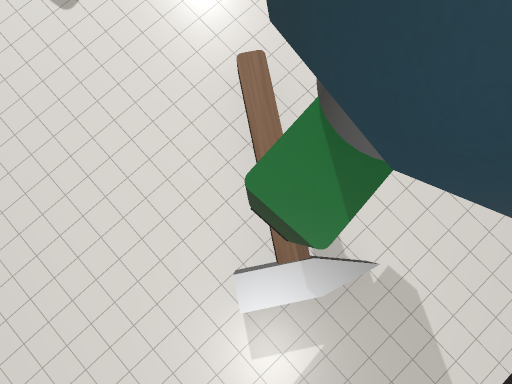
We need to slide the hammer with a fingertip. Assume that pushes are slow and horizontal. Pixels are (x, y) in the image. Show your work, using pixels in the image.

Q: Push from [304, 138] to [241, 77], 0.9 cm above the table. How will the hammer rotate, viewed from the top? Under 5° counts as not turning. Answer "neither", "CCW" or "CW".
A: Center of mass: [290, 265]
Looking along the push, its line passes 6.9 cm right of the center of mass.
Pushing on the right turns it counterclockwise.
Answer: CCW
